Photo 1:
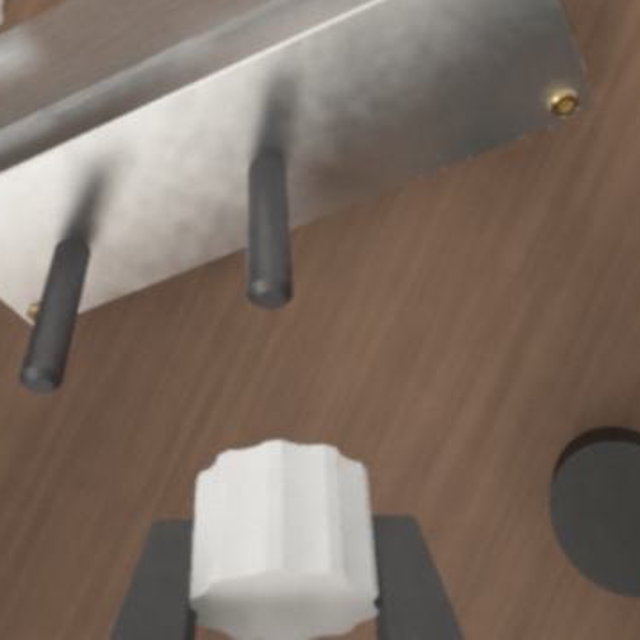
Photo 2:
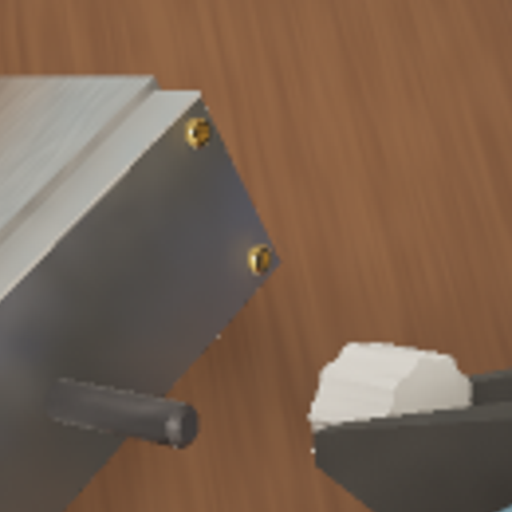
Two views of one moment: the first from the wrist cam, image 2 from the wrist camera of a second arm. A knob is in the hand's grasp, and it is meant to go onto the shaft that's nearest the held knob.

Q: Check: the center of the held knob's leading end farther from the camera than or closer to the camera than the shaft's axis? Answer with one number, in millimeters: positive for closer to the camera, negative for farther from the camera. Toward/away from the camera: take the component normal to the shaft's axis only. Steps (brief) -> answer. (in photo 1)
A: Photo 1: leading end at (283, 484), shaft at (270, 300)
Photo 2: leading end at (356, 409), shaft at (189, 427)
Let g be the gap along the axis, d the offset away from photo 1's camera, and s the offset to the right in photo 1
s ≈ 1.2 mm
In photo 1 it looks 21.5 mm out along the axis: 0.78 g + 0.63 d = 21.5
In photo 2 it looks -7.7 mm across the axis (down is positive): 0.92 d - 0.4 s = -7.7
Solving: g = 33.9 mm, d = -7.8 mm
Answer: +7.8

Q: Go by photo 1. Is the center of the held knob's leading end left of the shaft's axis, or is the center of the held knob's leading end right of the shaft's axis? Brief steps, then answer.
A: Leading end at (283, 484), shaft at (270, 300)
Gap along the axis ≈ 34.0 mm
Pushed straight on, it lands at (277, 267)
Its miss has a component of 7.6 px right
Scale that way ≈ 6.3 px/mm
Offset = 7.6 / 6.3 = 1.2 mm
Answer: Right

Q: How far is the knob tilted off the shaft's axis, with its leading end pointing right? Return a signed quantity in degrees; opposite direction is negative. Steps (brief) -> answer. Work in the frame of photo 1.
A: Leading end at (283, 484)
10 mm back along its center line: (284, 575)
If it were straight, that would be at (286, 574)
The difference has a component of 1.8 px left
At about 9.05 px/mm, that's 1.8 / 9.05 = 0.2 mm
Its back end leans asin(0.2 / 10) = 1° that way, so its leading end points right
Answer: +1

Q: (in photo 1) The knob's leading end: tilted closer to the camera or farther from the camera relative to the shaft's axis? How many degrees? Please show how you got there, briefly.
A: If it were straight, the knob would be seen about 63° from end-on
It's seen about 65° from end-on
Its back end leans 65 - 63 = 2° farther from the camera, so its leading end points closer to the camera
Answer: 2 deg closer
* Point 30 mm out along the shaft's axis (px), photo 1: (273, 485)
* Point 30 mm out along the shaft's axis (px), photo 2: (333, 458)
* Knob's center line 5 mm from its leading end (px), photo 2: (383, 415)
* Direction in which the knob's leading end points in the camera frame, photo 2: [-0.62, -0.12, 0.78]
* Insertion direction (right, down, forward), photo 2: [-0.63, -0.09, 0.77]
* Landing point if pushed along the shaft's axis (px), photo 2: (190, 379)
